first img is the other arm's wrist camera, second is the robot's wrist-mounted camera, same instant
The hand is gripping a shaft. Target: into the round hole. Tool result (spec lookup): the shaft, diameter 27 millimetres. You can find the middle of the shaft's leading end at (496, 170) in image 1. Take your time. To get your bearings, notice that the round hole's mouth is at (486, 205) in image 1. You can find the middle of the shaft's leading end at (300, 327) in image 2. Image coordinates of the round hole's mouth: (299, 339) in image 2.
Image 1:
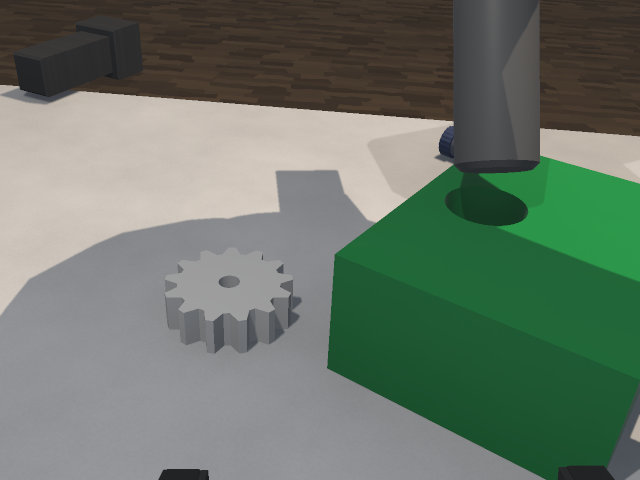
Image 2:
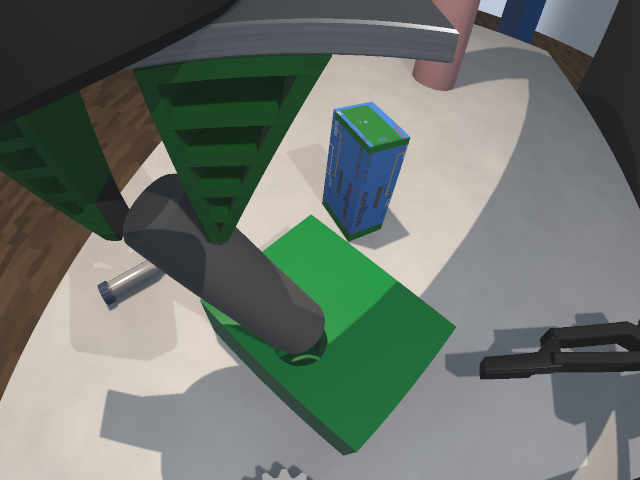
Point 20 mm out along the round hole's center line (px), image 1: (496, 149)
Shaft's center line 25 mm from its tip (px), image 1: (496, 93)
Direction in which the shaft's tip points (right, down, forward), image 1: [0.01, 1.00, 0.01]
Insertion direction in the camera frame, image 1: [-0.04, 0.85, 0.52]
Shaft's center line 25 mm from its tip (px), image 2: (271, 305)
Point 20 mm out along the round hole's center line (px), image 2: (300, 324)
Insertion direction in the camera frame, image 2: [-0.08, 0.59, 0.80]
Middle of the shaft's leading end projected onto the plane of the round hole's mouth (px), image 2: (299, 337)
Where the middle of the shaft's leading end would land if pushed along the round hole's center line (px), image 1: (489, 205)
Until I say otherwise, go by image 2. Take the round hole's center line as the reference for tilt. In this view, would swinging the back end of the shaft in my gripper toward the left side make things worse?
Yes
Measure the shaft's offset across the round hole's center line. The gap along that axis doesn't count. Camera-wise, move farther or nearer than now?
Nearer
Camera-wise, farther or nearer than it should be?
Farther
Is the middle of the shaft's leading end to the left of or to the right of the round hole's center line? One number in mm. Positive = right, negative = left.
0.1
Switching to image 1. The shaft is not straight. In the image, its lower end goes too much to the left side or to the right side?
right
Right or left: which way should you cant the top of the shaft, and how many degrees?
Right, 11.1 degrees
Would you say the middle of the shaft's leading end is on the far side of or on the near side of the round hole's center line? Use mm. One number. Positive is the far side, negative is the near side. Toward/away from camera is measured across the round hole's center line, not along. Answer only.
0.4
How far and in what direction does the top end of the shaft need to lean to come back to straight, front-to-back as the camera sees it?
29.2° toward the camera
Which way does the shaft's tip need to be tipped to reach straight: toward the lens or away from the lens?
Away from the lens, by 29.2°.
